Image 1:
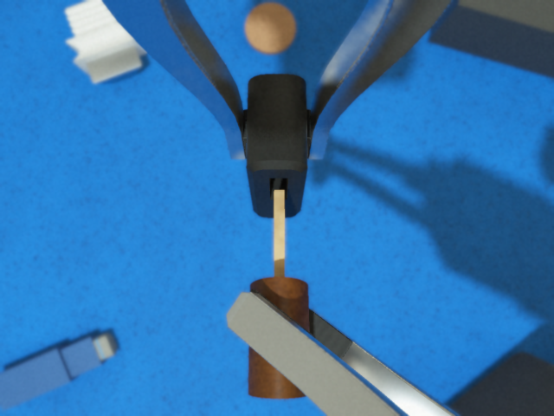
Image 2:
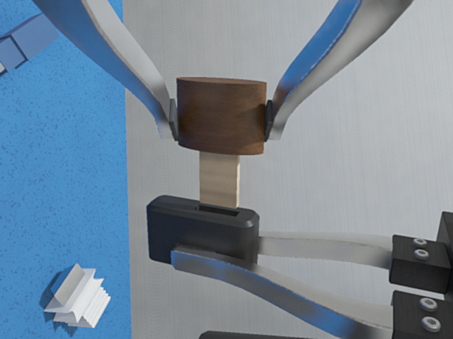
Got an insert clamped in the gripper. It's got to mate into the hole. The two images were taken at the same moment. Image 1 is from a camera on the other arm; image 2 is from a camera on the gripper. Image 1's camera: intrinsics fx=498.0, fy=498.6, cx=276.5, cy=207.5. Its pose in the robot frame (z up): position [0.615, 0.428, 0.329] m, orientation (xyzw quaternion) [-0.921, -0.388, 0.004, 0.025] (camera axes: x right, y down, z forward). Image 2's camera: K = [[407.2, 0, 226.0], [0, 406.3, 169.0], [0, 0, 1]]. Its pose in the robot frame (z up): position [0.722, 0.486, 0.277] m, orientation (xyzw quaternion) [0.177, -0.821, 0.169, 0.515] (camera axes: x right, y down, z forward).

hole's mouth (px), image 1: (278, 189)
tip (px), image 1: (279, 198)
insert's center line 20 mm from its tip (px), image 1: (279, 289)
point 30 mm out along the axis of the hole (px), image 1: (278, 326)
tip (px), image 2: (218, 204)
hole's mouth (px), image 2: (216, 210)
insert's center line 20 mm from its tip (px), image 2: (219, 146)
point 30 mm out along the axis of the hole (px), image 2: (217, 122)
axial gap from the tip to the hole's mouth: 2.4 mm
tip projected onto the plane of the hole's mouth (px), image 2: (218, 211)
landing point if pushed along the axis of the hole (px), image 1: (279, 188)
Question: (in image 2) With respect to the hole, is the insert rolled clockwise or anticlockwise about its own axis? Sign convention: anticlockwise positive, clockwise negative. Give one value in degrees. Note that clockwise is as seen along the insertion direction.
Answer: 0.0
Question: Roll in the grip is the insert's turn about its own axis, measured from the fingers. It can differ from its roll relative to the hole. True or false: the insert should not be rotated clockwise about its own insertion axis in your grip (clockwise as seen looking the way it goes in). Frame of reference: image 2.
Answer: True
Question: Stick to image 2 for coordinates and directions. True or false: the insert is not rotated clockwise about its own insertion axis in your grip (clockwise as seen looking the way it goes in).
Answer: False
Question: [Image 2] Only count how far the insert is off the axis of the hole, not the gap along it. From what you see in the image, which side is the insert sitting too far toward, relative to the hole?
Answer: The right
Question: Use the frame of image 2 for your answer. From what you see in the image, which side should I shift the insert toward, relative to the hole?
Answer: The left
